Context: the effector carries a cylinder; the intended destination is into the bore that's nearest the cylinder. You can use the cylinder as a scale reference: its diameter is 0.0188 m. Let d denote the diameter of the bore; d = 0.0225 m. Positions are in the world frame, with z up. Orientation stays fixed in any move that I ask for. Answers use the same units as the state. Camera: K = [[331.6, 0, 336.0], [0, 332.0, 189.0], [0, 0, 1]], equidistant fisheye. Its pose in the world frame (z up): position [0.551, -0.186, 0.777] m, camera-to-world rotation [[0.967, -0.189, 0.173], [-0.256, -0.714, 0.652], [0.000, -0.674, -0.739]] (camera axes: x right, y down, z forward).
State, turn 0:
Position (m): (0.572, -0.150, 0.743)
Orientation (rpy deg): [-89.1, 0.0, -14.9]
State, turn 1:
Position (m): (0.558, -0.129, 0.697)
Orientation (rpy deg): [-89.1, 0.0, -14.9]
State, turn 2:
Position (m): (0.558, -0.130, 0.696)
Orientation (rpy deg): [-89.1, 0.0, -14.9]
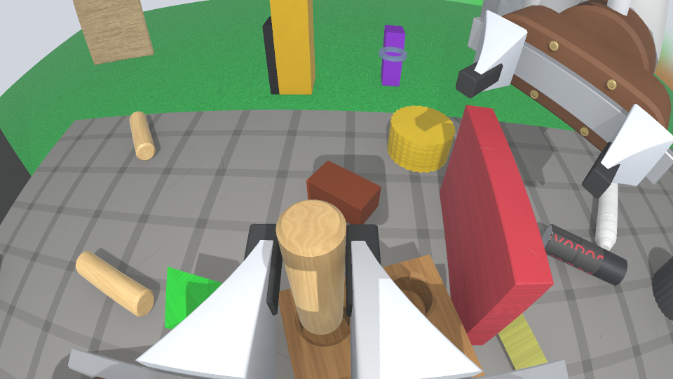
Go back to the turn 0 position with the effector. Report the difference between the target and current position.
(0.014, -0.020, 0.047)
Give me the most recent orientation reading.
[-89.1, 0.0, -14.9]
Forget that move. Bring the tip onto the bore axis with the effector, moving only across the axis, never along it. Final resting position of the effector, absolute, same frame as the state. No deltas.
(0.559, -0.130, 0.696)
